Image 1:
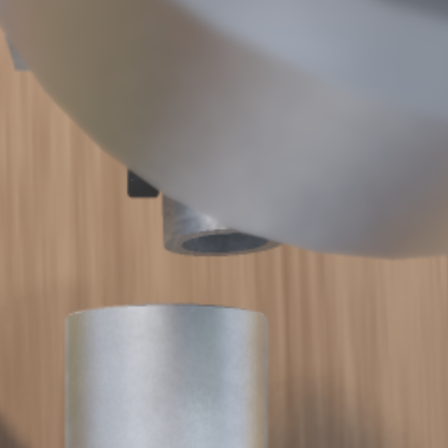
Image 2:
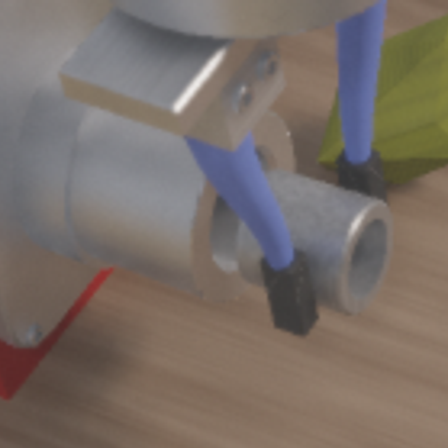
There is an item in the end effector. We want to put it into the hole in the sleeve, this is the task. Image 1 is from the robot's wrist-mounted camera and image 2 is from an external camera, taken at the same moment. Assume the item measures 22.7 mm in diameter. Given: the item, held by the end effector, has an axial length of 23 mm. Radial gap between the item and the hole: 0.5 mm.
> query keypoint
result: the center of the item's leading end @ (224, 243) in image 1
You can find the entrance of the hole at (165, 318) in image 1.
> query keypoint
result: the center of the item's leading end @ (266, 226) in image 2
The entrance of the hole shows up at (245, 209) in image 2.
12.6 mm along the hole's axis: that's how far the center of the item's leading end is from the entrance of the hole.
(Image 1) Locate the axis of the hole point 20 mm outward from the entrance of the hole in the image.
(165, 218)

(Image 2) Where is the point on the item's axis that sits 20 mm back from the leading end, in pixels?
(356, 255)

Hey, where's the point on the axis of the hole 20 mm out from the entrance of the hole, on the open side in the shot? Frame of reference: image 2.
(330, 240)

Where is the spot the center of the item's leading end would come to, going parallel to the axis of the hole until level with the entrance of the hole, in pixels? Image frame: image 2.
(210, 206)

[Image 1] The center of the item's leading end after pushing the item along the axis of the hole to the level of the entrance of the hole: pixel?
(225, 311)

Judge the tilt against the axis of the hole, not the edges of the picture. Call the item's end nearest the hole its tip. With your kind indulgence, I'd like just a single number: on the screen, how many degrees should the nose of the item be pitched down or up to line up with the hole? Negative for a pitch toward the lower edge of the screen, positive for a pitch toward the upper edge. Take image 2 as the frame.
+2°

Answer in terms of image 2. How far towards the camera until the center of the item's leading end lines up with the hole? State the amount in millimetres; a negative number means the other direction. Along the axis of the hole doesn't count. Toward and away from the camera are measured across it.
-14
